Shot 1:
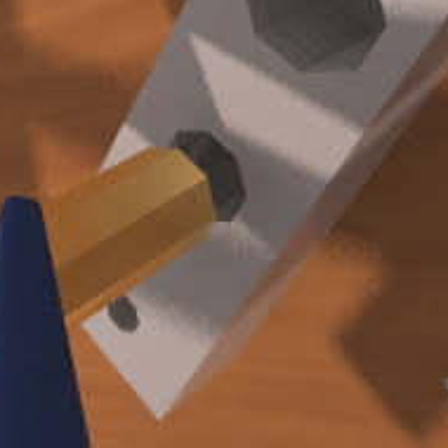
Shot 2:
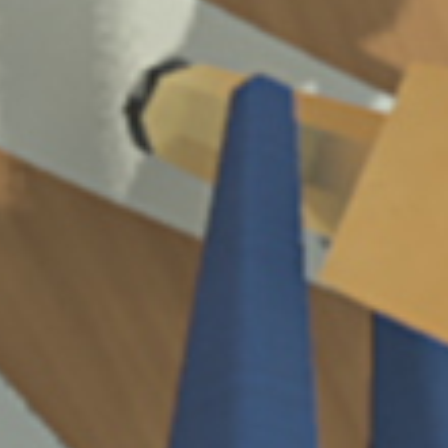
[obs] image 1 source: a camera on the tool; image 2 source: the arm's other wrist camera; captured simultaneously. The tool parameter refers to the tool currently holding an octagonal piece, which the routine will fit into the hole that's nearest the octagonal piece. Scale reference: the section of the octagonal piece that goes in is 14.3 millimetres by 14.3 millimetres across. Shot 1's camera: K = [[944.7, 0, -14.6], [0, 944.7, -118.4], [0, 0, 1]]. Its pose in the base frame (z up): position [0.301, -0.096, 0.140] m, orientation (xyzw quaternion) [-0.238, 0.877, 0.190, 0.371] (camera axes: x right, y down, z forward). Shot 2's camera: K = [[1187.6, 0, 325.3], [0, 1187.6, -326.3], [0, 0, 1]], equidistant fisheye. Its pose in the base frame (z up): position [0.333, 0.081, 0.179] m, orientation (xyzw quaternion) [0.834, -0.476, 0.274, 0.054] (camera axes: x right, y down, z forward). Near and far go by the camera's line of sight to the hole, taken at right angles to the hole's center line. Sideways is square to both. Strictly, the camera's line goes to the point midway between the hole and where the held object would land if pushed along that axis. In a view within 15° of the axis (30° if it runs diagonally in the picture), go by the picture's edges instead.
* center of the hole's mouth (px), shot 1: (203, 175)
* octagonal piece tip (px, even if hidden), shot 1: (176, 192)
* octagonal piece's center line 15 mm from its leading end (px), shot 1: (112, 230)
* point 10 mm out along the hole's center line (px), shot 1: (164, 199)
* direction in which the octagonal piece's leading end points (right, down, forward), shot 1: [0.74, -0.16, 0.65]
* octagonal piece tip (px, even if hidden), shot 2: (193, 118)
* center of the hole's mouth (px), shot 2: (173, 110)
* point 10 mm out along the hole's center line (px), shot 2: (203, 122)
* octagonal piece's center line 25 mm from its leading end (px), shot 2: (281, 150)
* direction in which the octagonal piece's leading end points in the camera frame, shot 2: [-0.51, 0.17, 0.84]
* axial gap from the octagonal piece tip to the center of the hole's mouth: 0.70 cm
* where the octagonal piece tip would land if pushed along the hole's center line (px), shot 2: (173, 110)
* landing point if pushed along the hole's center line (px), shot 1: (203, 175)

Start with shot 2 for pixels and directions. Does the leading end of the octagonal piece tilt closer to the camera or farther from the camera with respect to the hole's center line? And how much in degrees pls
0°

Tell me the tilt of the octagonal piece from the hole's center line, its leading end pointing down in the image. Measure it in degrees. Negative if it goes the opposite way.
0

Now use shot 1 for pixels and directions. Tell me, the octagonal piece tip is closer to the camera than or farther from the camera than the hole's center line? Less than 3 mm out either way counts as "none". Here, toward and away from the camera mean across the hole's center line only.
none

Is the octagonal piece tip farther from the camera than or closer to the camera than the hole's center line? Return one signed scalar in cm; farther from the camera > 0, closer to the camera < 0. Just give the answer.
0.01
